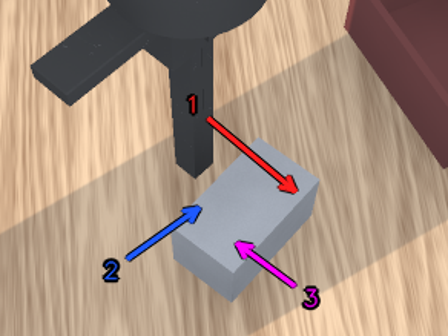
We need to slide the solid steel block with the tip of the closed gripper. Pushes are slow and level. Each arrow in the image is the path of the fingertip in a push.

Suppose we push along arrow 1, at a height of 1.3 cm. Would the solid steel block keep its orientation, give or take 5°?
No
